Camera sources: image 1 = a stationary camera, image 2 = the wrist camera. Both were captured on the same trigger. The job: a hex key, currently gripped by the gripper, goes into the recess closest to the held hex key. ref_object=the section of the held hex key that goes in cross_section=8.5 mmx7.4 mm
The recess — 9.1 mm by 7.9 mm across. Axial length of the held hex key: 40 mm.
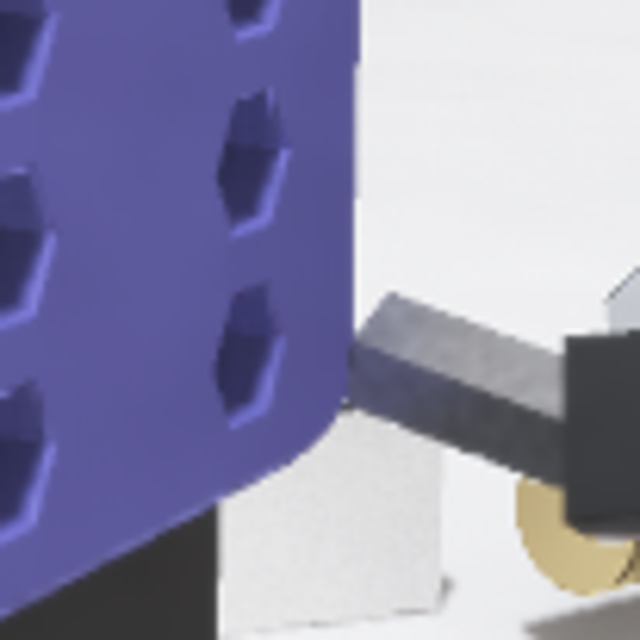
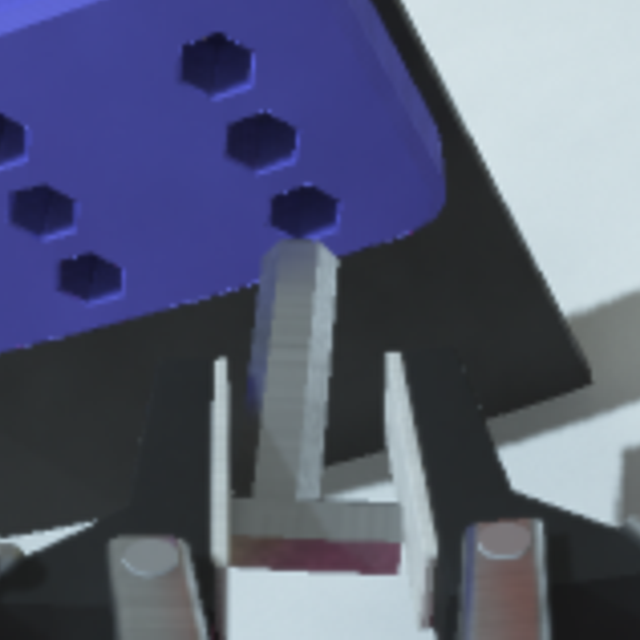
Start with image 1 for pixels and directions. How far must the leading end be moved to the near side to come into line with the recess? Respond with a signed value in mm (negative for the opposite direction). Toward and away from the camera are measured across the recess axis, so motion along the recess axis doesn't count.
-0.2

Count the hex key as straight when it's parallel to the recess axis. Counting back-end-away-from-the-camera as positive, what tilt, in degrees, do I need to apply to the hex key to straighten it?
5 degrees

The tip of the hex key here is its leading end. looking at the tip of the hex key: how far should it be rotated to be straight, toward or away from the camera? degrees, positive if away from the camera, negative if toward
-5°

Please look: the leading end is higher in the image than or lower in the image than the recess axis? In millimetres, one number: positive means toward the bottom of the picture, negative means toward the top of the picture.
-1.2
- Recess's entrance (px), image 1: (250,354)
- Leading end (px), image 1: (376,352)
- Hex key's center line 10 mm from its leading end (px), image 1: (515,405)
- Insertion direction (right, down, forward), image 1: [-0.87, -0.11, 0.48]
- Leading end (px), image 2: (300,255)
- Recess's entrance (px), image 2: (304,214)
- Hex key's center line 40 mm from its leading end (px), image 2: (268,568)
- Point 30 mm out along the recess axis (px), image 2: (301,397)
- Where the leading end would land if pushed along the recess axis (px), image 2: (300,207)
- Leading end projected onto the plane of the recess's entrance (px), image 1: (251,335)

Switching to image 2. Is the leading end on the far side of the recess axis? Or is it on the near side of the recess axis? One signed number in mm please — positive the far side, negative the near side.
-1.2

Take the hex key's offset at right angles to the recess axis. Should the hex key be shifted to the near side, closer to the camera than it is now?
No
